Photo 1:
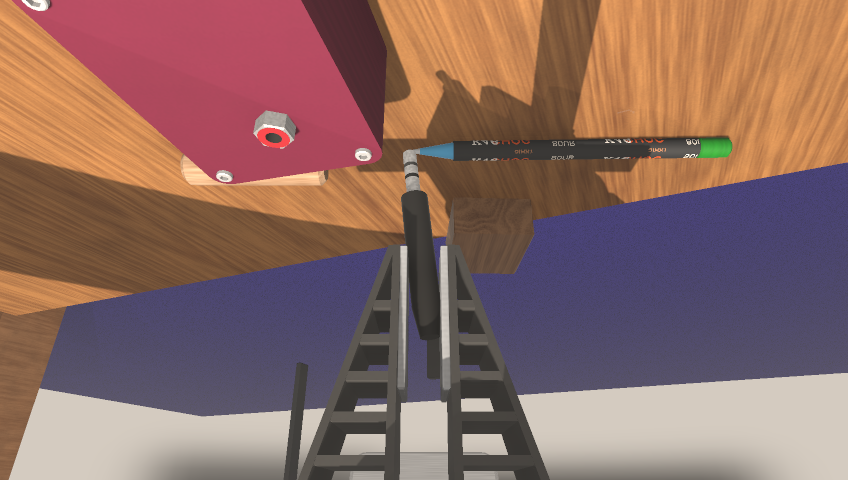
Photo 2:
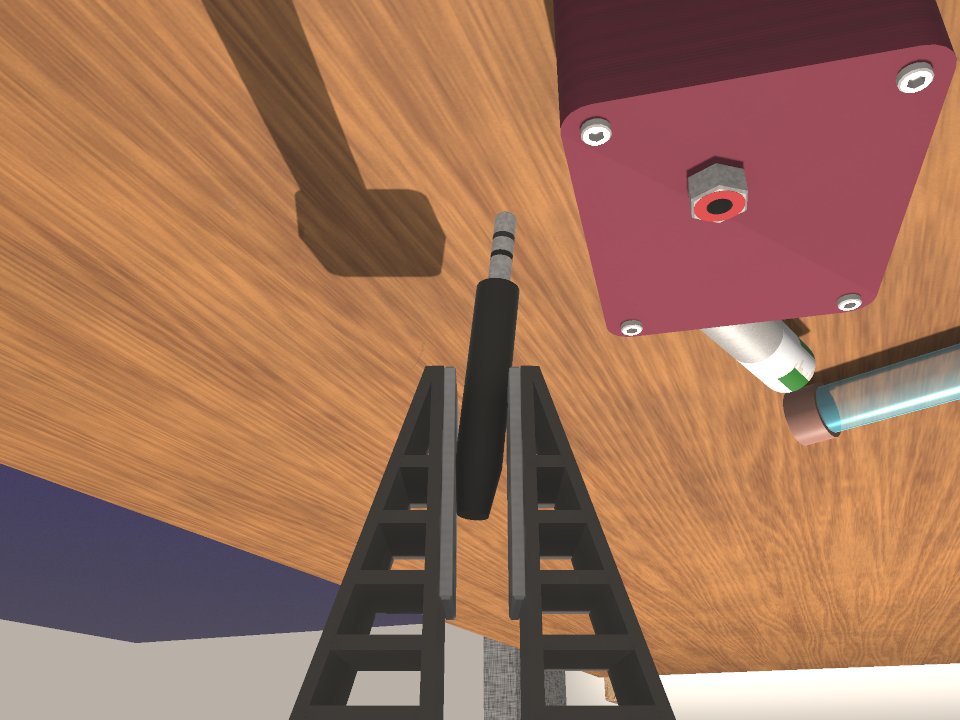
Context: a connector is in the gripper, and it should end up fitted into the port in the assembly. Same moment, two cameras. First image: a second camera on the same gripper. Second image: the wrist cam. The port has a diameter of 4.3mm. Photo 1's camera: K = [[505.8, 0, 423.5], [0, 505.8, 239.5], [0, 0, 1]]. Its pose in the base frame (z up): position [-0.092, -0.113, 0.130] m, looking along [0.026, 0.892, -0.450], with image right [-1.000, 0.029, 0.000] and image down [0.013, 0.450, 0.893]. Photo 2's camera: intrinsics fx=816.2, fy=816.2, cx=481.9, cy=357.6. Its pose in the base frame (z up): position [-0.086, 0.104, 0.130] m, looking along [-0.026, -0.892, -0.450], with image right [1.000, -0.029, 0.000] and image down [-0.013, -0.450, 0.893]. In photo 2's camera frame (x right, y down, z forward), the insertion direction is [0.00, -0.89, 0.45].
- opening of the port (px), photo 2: (719, 206)
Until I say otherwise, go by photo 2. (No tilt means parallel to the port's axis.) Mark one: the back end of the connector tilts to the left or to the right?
left
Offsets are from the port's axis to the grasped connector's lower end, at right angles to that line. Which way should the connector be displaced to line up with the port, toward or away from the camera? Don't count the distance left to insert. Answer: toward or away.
away
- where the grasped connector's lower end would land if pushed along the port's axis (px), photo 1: (409, 142)
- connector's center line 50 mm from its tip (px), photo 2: (472, 515)
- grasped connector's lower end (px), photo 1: (409, 152)
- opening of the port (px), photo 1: (273, 137)
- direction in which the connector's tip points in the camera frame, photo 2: [0.10, -0.89, 0.44]
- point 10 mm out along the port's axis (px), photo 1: (268, 169)
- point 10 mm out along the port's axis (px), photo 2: (727, 256)
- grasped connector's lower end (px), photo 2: (506, 216)
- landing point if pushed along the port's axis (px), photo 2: (505, 199)
